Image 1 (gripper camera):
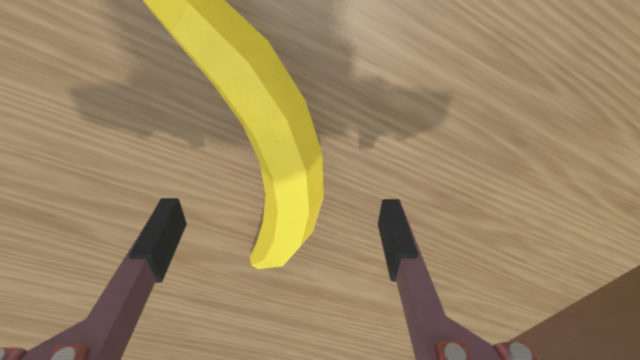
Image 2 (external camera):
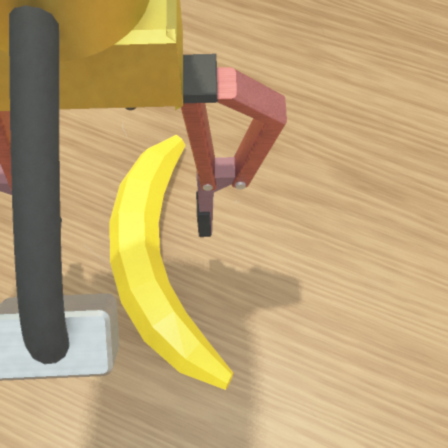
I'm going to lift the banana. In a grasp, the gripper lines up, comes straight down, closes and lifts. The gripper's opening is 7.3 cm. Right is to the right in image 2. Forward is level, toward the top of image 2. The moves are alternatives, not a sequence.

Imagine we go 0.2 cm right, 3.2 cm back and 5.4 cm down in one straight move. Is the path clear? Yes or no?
No

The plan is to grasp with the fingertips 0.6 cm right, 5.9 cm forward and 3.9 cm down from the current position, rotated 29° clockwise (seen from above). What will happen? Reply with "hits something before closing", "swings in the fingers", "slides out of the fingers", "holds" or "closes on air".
holds

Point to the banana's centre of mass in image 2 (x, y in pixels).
[151, 255]

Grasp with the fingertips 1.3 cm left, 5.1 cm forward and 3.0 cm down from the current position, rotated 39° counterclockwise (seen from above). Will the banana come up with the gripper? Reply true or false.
false

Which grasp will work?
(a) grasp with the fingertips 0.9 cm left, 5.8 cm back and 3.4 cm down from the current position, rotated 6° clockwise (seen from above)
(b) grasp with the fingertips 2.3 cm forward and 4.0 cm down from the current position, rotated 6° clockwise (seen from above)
(b)

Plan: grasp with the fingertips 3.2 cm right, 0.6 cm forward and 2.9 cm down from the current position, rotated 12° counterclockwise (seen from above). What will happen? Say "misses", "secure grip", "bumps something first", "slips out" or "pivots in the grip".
bumps something first

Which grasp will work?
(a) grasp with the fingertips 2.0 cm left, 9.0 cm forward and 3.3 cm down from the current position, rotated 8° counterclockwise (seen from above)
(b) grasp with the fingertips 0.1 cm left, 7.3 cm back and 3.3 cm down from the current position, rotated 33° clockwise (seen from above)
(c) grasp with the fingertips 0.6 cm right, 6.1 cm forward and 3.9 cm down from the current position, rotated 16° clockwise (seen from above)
(c)
